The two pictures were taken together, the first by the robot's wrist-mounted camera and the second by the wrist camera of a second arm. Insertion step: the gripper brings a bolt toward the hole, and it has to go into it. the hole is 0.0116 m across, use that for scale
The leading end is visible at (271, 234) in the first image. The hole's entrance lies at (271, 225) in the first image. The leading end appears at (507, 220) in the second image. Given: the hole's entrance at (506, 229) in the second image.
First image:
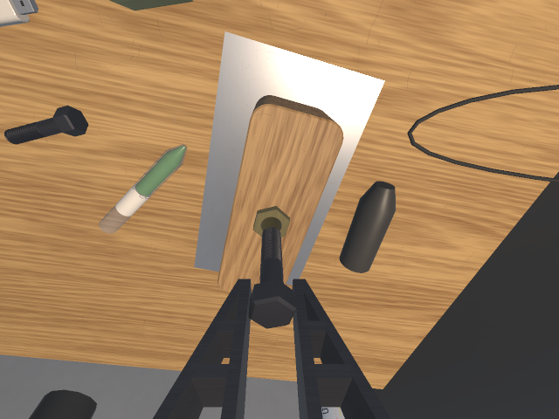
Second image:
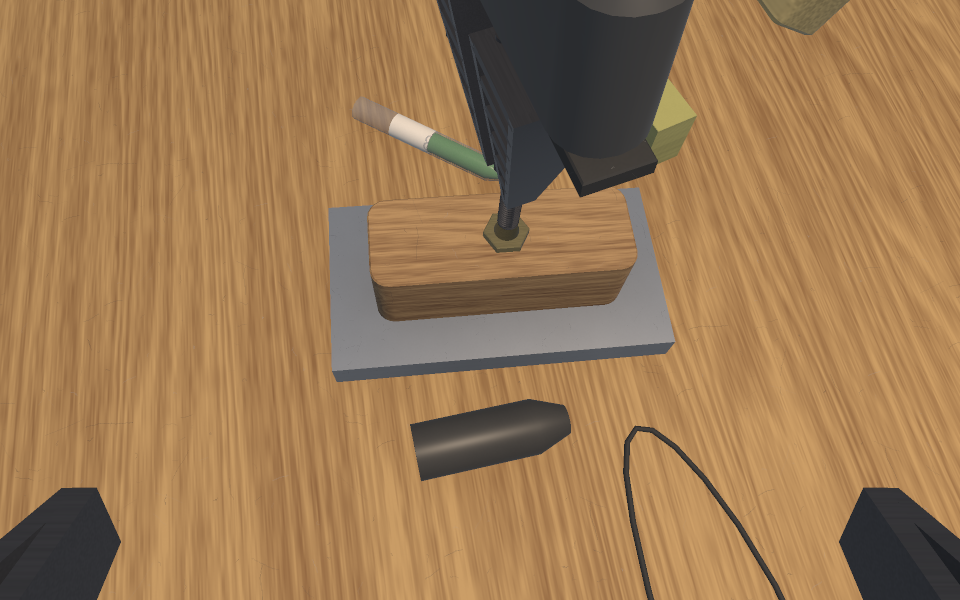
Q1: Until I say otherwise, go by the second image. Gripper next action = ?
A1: It's lined up and straight, so guide it straight in.
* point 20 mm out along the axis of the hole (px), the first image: (271, 249)
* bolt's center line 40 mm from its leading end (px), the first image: (271, 295)
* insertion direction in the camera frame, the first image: [0.00, -0.51, 0.86]
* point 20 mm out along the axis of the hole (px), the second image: (510, 206)
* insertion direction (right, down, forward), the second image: [-0.04, 0.42, 0.91]
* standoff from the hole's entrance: 8 mm
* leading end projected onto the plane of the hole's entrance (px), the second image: (506, 229)
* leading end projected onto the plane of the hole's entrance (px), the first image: (271, 225)
